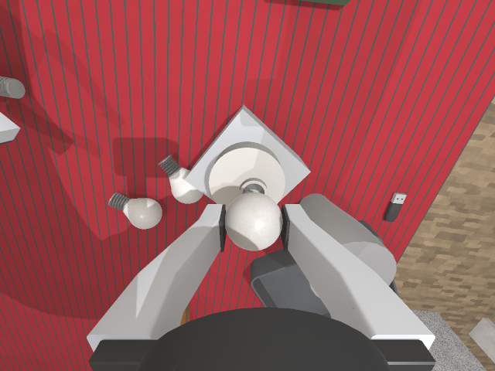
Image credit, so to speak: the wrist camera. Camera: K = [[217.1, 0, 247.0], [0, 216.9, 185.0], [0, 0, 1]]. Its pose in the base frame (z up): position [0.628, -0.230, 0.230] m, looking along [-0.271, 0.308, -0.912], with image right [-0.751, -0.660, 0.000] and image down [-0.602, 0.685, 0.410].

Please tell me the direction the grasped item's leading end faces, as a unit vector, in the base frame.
[-0.08, 0.09, -0.99]
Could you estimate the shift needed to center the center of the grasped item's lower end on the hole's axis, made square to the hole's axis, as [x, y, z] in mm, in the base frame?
[0.5, -2.4, 0.0]
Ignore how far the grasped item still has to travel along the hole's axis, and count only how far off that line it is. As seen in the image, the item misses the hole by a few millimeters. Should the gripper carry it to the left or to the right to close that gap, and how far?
To the right, 1.4 mm
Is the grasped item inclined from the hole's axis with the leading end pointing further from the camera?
Yes
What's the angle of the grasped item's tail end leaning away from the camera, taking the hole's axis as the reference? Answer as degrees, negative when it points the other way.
-6.9
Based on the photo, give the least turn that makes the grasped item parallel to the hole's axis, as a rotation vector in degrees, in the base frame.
[-5, -4, 0]
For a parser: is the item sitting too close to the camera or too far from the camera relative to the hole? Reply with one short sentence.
It is too far from the camera.
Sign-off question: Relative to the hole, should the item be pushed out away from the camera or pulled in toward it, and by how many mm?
In toward the camera, 2.1 mm
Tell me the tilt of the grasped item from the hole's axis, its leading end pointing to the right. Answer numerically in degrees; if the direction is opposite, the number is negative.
-0.5
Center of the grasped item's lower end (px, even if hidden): [252, 198]
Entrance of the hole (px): [253, 193]
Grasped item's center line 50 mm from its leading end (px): [254, 230]
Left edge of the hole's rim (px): [242, 194]
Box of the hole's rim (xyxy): [242, 183, 264, 203]
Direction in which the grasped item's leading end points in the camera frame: [0.00, -0.30, 0.95]
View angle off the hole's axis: 26.4 degrees
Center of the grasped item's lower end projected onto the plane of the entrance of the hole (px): [252, 195]
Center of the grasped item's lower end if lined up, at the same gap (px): [253, 196]
